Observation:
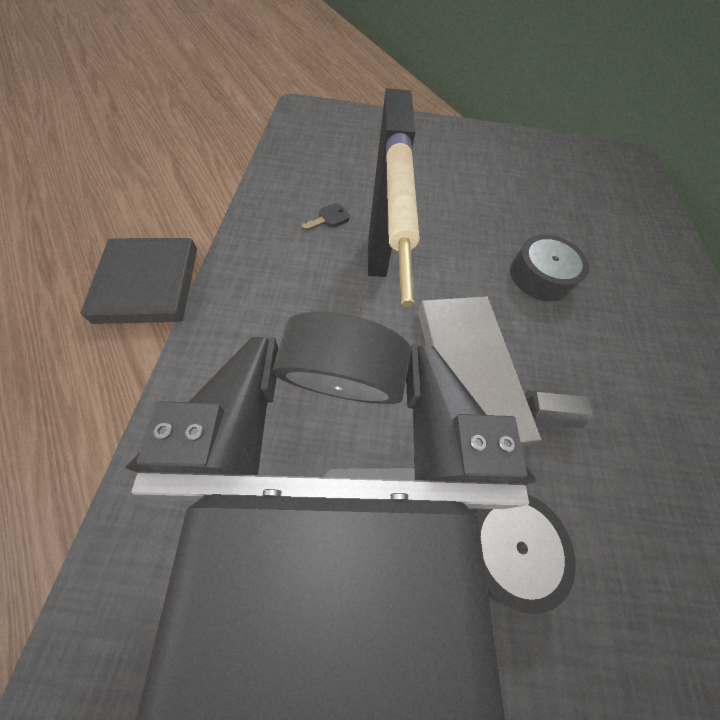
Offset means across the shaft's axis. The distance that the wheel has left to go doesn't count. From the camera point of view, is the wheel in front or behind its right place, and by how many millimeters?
Behind, 12.7 mm
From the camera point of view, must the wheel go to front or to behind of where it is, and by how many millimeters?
To front, 12.7 mm
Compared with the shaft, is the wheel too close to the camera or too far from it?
Too far
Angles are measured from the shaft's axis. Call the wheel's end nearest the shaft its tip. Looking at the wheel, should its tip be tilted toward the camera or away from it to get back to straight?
away
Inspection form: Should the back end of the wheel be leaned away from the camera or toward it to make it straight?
The back end should be leaned 11° toward the camera.
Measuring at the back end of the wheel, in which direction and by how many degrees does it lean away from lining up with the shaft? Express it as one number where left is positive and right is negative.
+11°
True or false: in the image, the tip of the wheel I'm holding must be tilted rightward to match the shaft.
False
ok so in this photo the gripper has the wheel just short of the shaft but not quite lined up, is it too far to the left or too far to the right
too far to the left
